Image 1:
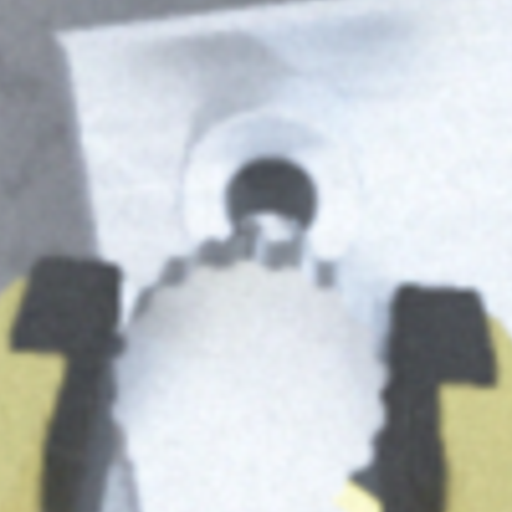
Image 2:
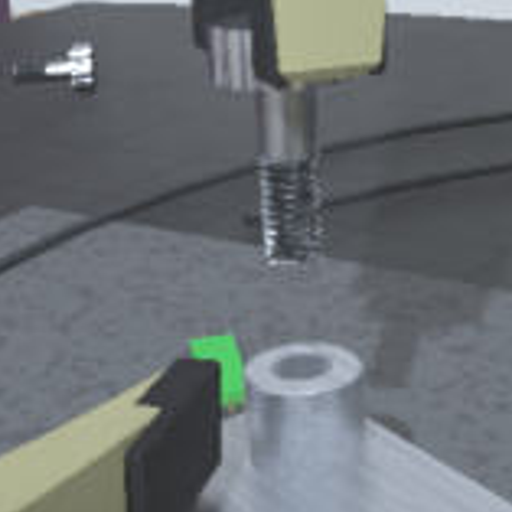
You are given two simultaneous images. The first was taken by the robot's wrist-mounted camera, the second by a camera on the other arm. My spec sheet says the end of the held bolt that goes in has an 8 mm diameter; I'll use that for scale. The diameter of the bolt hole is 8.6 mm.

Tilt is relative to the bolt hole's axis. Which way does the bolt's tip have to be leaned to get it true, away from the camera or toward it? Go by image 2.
Away
